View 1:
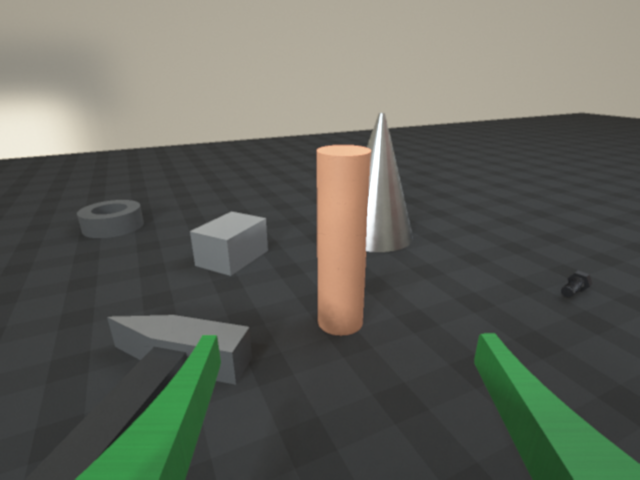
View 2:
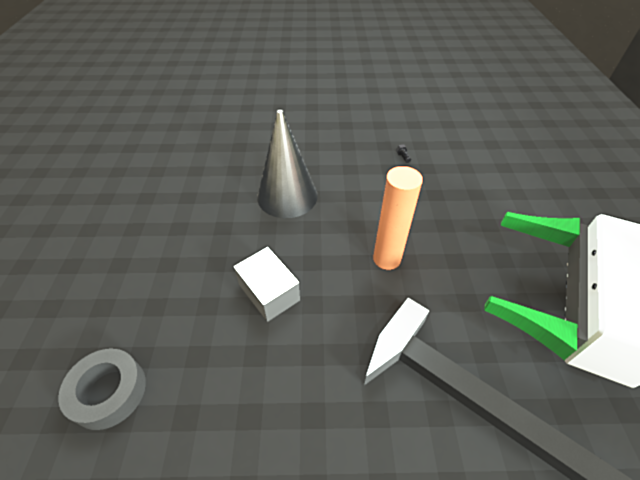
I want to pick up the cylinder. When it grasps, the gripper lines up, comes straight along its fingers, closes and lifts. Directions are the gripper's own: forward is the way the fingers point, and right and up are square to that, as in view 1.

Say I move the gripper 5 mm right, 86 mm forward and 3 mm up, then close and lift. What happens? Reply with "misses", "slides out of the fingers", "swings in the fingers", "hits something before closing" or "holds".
holds

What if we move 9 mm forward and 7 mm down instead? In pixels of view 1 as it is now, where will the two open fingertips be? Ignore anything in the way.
[226, 347] and [465, 346]

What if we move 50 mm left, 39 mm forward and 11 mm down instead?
[132, 313] and [332, 312]

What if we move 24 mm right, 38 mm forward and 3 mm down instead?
[292, 298] and [496, 297]

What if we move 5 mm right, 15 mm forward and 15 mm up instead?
[237, 291] and [481, 290]

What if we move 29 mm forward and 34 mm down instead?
[242, 366] and [441, 365]

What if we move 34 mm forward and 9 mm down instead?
[239, 313] and [445, 312]

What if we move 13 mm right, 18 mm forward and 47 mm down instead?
[269, 406] and [474, 405]

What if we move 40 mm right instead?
[332, 348] and [589, 346]
